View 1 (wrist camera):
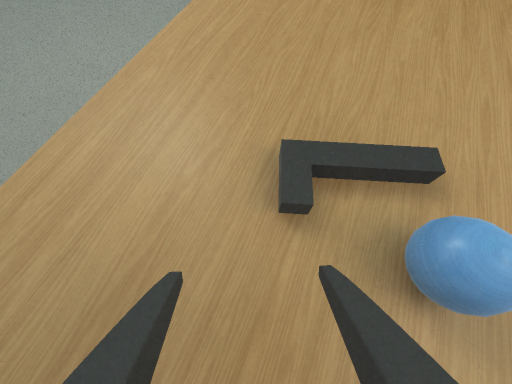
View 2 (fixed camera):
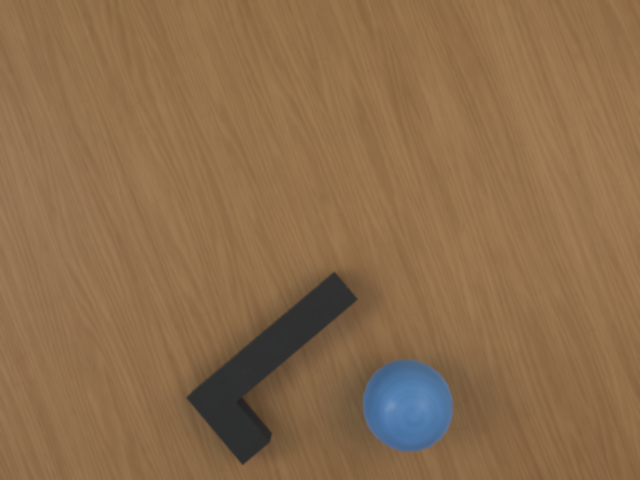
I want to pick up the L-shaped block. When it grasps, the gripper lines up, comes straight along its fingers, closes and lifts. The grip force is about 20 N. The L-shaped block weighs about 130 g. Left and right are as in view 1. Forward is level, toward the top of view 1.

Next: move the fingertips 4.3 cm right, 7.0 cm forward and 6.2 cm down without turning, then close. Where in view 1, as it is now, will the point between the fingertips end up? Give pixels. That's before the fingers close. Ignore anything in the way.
(296, 204)

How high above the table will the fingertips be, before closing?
0.9 cm

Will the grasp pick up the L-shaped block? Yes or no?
Yes

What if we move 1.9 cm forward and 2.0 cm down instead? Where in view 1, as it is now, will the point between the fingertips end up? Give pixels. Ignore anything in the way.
(251, 248)

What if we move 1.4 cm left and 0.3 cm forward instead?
(227, 268)

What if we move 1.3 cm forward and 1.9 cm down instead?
(251, 256)

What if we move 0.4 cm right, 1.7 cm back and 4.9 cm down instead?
(256, 306)
